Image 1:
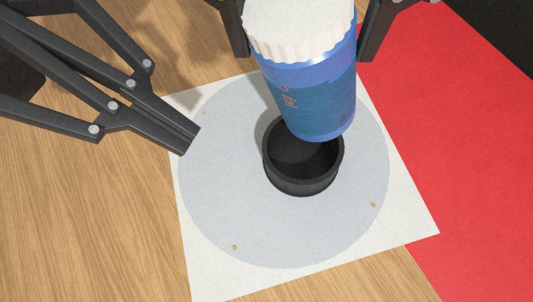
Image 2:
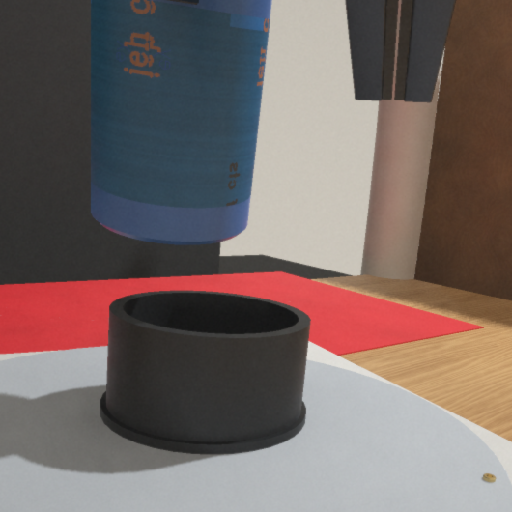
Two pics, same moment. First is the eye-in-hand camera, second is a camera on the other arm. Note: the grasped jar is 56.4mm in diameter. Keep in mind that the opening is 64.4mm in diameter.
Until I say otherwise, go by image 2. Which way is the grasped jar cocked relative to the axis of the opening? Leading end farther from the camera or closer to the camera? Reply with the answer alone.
Farther
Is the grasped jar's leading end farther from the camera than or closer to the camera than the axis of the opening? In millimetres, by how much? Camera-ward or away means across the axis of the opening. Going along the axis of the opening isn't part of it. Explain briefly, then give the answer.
Image 2: leading end at (171, 220), opening at (212, 310)
Image 1: leading end at (318, 111), opening at (302, 145)
Let g be the gap along the axis, d the offset away from image 2's camera, and s the offset to the right in image 2
s ≈ -17.3 mm
In image 2 it looks 32.4 mm out along the axis: 0.97 g + 0.23 d + 0.01 s = 32.4
In image 1 it looks 9.3 mm across the axis (right is positive): 1.0 d + 0.04 s = 9.3
Solving: g = 31.2 mm, d = 10.0 mm
=> Farther, 10.0 mm
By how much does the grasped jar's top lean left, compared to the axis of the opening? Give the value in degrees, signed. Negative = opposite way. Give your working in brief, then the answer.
Leading end at (171, 220)
50 mm back along its center line: (179, 78)
If it were straight, that would be at (179, 78)
The difference has a component of 1.2 px right
At about 2.97 px/mm, that's 1.2 / 2.97 = 0.4 mm
Its top leans asin(0.4 / 50) = 0° that way
=> 0
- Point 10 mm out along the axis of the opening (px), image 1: (303, 140)
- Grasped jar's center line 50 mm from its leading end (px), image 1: (309, 71)
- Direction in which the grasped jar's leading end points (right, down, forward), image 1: [0.28, 0.38, 0.88]
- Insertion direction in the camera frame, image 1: [0.07, 0.37, 0.93]
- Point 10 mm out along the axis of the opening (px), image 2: (214, 284)
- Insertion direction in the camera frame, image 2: [-0.10, 0.97, 0.22]
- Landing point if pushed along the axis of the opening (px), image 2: (166, 302)
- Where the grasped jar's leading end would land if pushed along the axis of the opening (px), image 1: (315, 128)
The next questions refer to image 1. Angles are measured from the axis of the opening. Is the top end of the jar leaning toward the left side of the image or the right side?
Left side
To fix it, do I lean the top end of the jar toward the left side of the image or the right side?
Right side
